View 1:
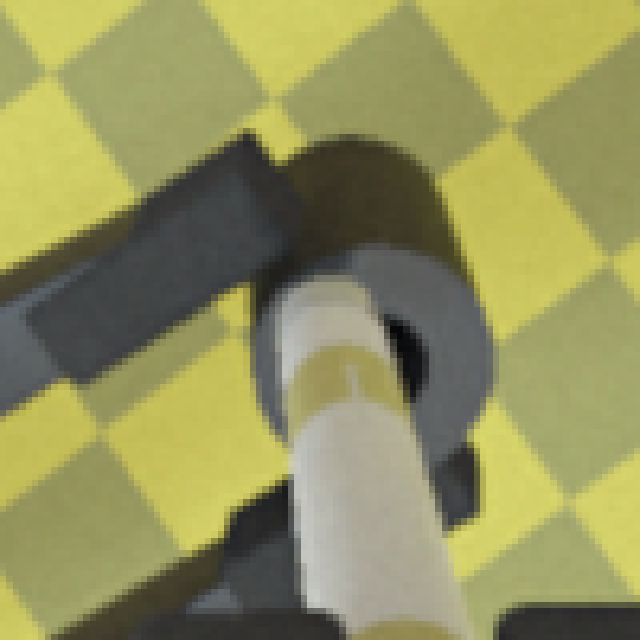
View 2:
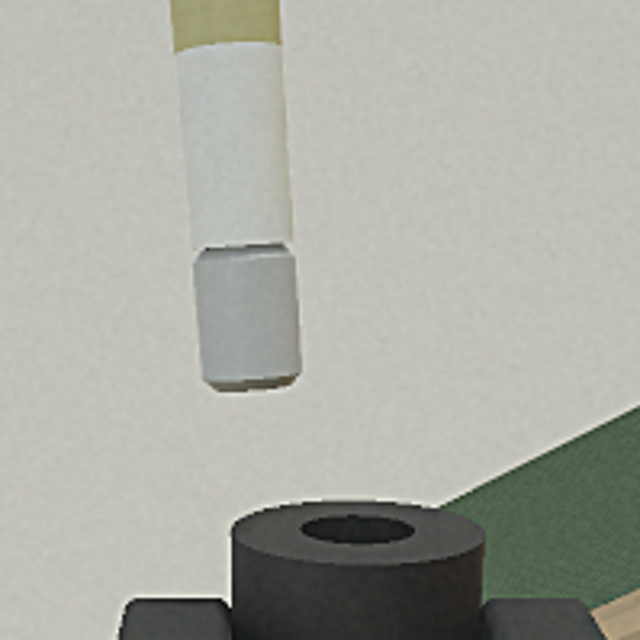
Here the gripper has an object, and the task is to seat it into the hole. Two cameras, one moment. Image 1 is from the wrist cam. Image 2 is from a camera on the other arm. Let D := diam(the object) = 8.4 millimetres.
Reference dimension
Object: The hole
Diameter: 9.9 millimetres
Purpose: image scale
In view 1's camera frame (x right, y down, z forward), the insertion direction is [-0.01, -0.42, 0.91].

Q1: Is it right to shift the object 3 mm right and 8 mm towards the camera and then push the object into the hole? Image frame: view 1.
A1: No. That move goes the wrong way. Tilt the object's tail end 4.8° away from the camera, pivoting on its leading end. Move the object 3 mm right and 8 mm away from the camera. Then guide it straight in.
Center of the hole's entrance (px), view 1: (374, 367)
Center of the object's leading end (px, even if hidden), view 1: (328, 324)
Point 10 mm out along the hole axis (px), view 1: (381, 404)
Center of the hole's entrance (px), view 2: (357, 529)
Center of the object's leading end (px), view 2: (252, 387)
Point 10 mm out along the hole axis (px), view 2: (360, 411)
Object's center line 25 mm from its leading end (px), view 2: (228, 57)
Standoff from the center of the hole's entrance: 12 mm
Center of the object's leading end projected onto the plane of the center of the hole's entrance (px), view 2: (253, 527)
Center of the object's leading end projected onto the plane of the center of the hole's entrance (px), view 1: (322, 283)
